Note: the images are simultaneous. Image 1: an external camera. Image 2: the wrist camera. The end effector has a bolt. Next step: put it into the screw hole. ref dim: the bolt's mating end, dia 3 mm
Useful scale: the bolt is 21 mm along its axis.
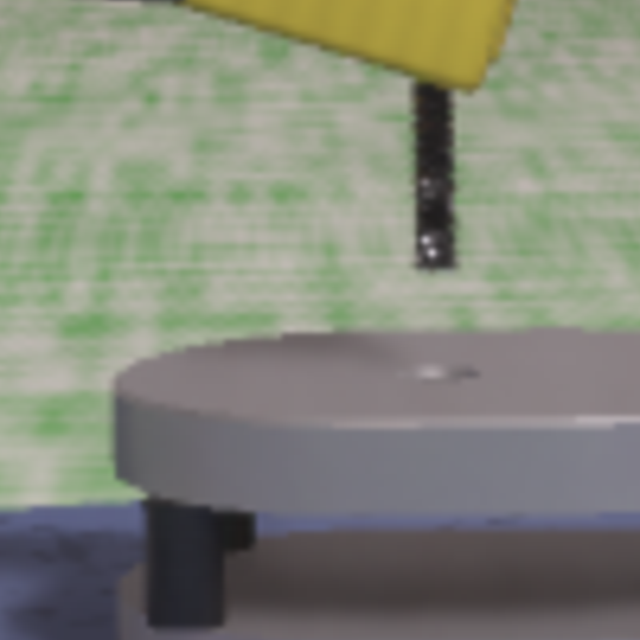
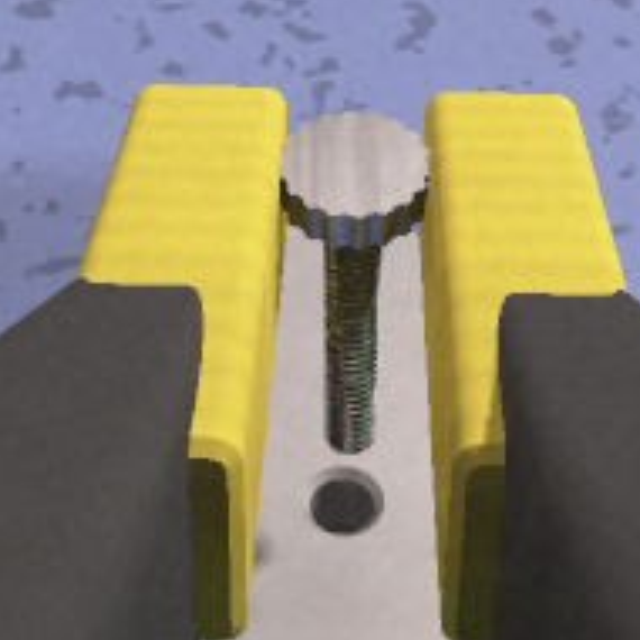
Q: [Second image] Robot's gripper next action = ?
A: It's lined up and straight, so guide it straight in.
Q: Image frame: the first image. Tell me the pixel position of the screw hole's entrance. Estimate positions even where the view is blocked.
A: (438, 373)
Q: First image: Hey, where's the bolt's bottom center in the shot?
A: (436, 270)
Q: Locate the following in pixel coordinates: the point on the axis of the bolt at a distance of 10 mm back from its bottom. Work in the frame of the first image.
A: (432, 113)
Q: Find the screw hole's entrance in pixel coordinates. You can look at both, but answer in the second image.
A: (342, 501)
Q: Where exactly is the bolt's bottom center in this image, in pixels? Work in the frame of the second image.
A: (349, 435)
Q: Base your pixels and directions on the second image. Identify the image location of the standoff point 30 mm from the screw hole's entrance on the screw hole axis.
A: (350, 134)
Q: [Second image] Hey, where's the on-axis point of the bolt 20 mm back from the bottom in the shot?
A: (354, 185)
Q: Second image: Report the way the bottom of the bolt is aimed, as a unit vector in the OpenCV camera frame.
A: [-0.02, 0.67, 0.74]
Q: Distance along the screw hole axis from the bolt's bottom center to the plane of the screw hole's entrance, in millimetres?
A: 6.7 mm
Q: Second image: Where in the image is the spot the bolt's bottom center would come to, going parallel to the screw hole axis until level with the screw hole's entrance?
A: (347, 500)
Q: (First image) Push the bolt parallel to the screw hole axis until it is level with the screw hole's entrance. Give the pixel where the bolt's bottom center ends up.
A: (439, 374)
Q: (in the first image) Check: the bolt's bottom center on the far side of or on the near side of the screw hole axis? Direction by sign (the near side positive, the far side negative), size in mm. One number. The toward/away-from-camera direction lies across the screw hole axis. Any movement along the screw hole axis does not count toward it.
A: 0.4
